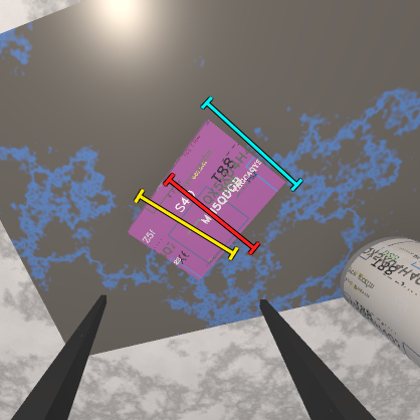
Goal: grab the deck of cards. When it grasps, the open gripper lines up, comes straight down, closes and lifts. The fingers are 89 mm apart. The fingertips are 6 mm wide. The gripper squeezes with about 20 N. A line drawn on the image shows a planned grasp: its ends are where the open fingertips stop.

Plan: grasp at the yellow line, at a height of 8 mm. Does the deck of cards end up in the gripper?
Yes
